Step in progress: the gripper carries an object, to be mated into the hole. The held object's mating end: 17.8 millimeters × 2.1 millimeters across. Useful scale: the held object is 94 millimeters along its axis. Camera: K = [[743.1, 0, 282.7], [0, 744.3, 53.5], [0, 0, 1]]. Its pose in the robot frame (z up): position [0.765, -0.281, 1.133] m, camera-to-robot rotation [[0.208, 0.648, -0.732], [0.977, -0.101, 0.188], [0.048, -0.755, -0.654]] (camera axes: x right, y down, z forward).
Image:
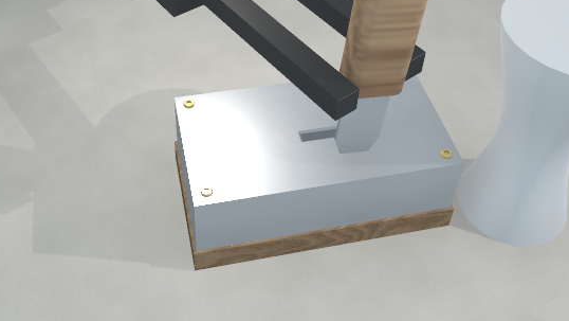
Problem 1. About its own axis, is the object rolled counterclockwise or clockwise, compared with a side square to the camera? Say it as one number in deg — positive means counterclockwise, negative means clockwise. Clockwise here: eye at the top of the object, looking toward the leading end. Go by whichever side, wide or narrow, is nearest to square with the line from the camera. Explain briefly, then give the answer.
Across its leading end, its midline runs from (339, 152) to (367, 149)
Square to the camera, that would run from (338, 147) to (367, 155)
So it's rolled about 27° counterclockwise
Answer: +27
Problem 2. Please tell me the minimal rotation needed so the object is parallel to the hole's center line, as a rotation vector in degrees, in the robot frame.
[3, 0, 0]
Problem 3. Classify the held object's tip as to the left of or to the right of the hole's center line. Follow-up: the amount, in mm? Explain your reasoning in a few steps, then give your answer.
Leading end at (353, 151), hole at (325, 132)
Gap along the axis ≈ 2.1 mm
Pushed straight in, it lands at (352, 154)
Its miss has a component of 30.3 px right
Scale that way ≈ 2.48 px/mm
Offset = 30.3 / 2.48 = 12.2 mm
Answer: Right, 12.2 mm
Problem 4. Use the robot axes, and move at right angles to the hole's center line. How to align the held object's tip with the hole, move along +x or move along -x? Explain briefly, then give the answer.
Move right ≈ -12.2 mm, along [0.36, 0.93, 0.00]
Move to the far side ≈ 9.6 mm, along [-0.93, 0.36, 0.00]
x: -12.2 × 0.36 + 9.6 × -0.93 = -13.3 mm
Answer: -x
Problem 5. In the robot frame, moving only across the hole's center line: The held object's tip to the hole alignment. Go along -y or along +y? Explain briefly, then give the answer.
Move right ≈ -12.2 mm, along [0.36, 0.93, 0.00]
Move to the far side ≈ 9.6 mm, along [-0.93, 0.36, 0.00]
y: -12.2 × 0.93 + 9.6 × 0.36 = -7.9 mm
Answer: -y
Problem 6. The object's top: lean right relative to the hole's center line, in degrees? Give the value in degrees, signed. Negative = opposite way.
+3
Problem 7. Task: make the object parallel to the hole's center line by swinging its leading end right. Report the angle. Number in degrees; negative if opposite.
+3
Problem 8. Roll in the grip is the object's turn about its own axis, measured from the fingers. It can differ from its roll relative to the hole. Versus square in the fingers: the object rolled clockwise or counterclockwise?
Clockwise
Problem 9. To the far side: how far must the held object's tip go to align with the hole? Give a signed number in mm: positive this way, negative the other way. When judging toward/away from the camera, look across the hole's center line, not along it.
+9.6
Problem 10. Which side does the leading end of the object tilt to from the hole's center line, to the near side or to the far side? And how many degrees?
Near side, 1 degree
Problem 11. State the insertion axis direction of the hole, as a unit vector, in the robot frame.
[0.00, 0.00, -1.00]
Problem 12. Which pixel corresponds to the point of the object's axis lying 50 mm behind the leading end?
(376, 55)
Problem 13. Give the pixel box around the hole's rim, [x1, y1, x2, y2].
[300, 125, 350, 140]
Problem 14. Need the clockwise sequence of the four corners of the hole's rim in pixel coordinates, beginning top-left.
(300, 132), (347, 125), (350, 133), (303, 140)
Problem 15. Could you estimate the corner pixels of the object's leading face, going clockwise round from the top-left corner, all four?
(338, 151), (366, 148), (367, 150), (339, 153)
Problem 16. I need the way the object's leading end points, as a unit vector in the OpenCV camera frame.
[-0.11, 0.76, 0.64]
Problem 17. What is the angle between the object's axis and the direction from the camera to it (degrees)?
44 degrees
